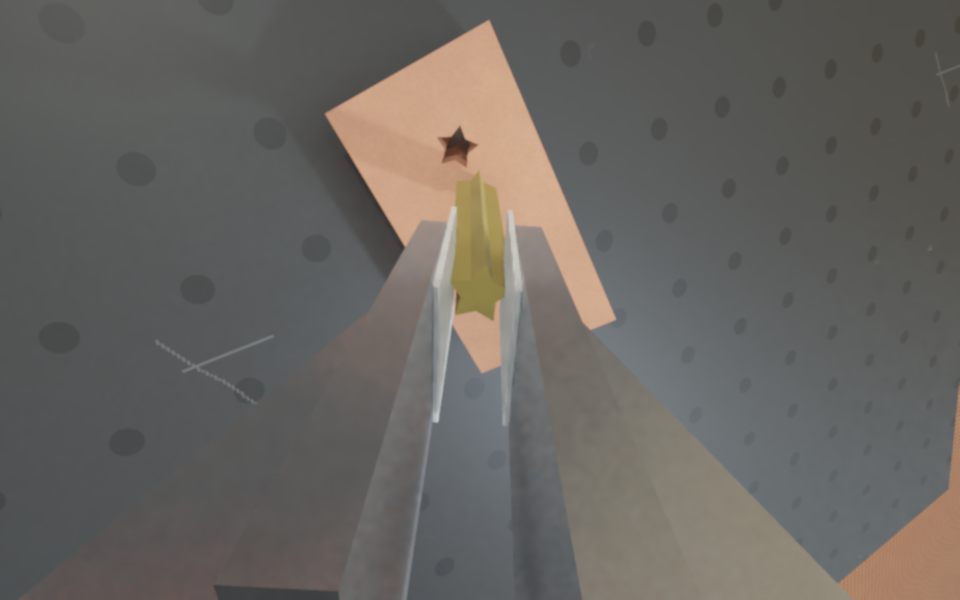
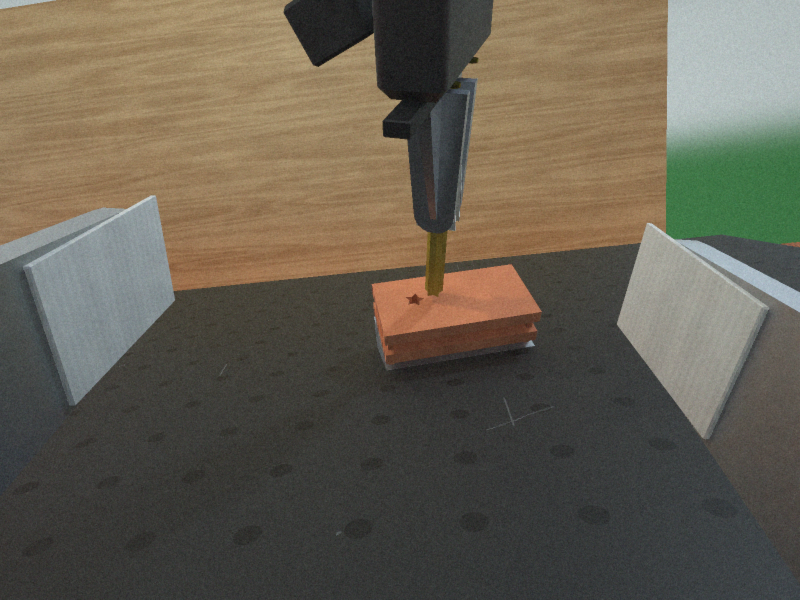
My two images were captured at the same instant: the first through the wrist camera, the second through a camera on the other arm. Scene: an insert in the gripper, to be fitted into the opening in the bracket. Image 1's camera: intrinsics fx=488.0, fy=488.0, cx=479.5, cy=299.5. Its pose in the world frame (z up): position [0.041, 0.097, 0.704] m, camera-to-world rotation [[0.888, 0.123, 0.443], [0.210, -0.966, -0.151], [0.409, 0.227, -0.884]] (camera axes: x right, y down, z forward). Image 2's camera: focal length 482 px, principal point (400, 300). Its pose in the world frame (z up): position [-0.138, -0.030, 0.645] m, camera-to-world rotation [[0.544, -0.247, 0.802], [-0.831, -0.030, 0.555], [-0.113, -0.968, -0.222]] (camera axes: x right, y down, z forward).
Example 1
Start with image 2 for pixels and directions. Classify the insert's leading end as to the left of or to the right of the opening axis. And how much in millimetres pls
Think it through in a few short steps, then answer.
Leading end at (433, 291), opening at (414, 299)
Gap along the axis ≈ 3.9 mm
Pushed straight in, it lands at (433, 297)
Its miss has a component of 18.7 px right
Scale that way ≈ 1.76 px/mm
Offset = 18.7 / 1.76 = 10.6 mm
So: 10.6 mm right
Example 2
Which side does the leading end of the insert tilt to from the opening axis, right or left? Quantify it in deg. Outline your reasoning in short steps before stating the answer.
Leading end at (433, 291)
30 mm back along its center line: (436, 246)
If it were straight, that would be at (434, 247)
The difference has a component of 1.7 px right
At about 1.91 px/mm, that's 1.7 / 1.91 = 0.9 mm
Its rear end leans asin(0.9 / 30) = 2° that way, so its leading end points left
So: 2° left
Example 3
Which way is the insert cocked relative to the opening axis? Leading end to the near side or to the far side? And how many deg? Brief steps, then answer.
If it were straight, the insert would be seen about 50° from end-on
It's seen about 52° from end-on
Its rear end leans 52 - 50 = 2° to the far side, so its leading end points to the near side
So: 2° to the near side
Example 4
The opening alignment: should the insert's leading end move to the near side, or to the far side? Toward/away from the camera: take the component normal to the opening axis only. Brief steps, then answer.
Leading end at (433, 291), opening at (414, 299)
Gap along the axis ≈ 3.9 mm
Pushed straight in, it lands at (433, 297)
Its miss has a component of 2.8 px to the far side
Scale that way ≈ 1.14 px/mm
Offset = 2.8 / 1.14 = 2.5 mm
So: near side
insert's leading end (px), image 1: (475, 190)
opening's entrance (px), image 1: (456, 148)
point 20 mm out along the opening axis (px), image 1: (451, 165)
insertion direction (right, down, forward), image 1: [0.01, -0.46, 0.89]
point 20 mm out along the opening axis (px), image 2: (414, 271)
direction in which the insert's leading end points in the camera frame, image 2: [-0.01, 0.78, 0.63]
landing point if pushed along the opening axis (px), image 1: (475, 186)
